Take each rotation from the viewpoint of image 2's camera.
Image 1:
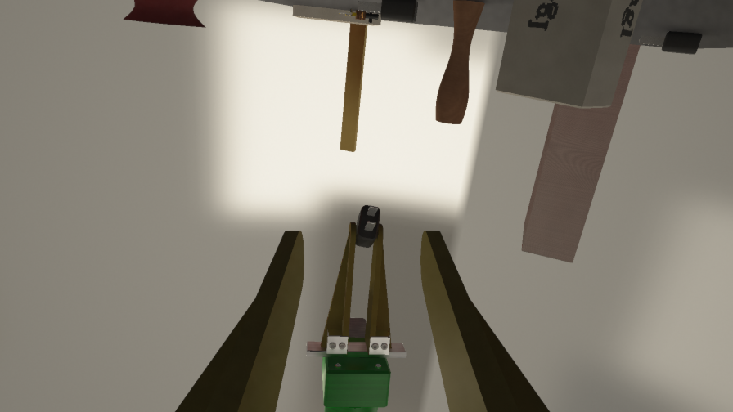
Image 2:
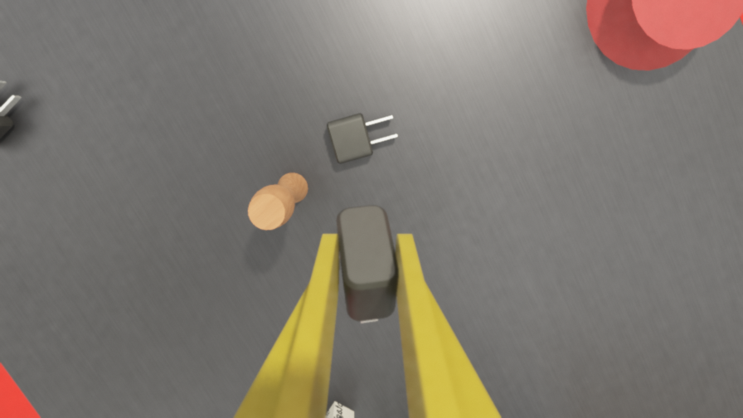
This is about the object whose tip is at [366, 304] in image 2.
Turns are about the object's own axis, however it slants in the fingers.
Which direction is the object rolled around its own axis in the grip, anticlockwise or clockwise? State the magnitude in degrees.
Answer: anticlockwise, 8°
